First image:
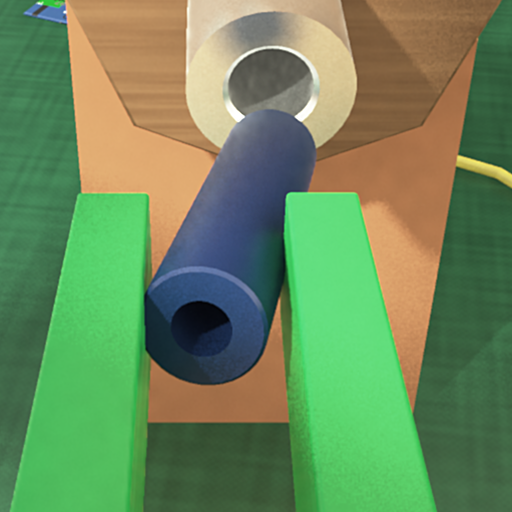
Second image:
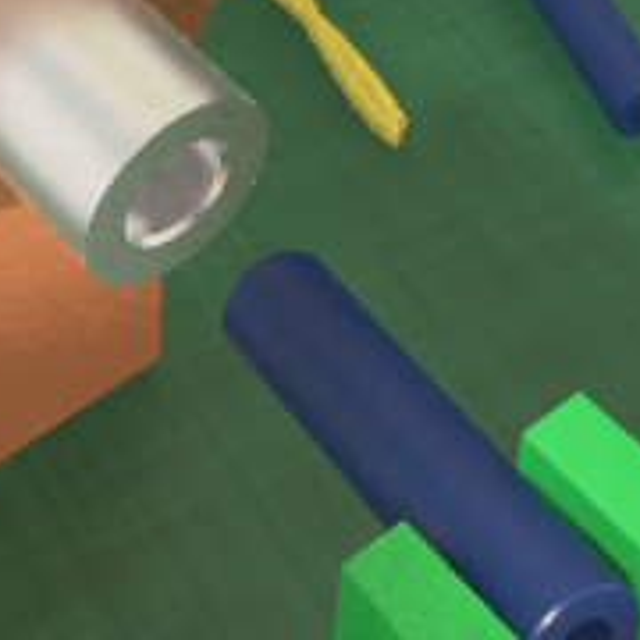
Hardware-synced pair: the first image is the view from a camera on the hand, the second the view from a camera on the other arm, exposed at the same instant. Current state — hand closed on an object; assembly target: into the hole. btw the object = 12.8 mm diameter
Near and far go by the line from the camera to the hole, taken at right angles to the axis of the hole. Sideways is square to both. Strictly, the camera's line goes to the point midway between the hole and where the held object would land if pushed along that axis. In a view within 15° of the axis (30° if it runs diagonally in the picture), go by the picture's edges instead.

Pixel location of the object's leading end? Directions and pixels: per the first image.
(270, 154)
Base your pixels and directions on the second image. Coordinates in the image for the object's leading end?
(276, 302)
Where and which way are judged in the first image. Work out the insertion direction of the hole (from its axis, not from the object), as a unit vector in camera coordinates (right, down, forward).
[0.00, -0.64, 0.77]
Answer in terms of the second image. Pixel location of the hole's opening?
(178, 193)
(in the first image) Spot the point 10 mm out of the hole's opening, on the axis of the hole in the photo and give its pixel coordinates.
(274, 125)
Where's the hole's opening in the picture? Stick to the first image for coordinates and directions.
(271, 89)
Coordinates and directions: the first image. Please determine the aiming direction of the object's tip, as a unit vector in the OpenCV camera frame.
[0.18, -0.41, 0.89]
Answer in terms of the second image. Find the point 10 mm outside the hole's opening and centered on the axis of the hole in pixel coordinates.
(237, 252)
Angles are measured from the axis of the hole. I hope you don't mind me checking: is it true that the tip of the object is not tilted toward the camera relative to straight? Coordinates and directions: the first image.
Yes
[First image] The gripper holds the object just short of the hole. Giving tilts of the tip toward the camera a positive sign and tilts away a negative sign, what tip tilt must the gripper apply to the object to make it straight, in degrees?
+16°
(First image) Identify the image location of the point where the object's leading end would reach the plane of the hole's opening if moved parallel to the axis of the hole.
(265, 89)
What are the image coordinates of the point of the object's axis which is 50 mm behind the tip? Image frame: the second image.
(558, 619)
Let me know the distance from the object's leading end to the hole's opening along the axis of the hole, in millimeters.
17 mm
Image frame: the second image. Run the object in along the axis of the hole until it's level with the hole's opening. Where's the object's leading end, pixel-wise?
(172, 197)
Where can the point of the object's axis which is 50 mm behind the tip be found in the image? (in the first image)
(208, 312)
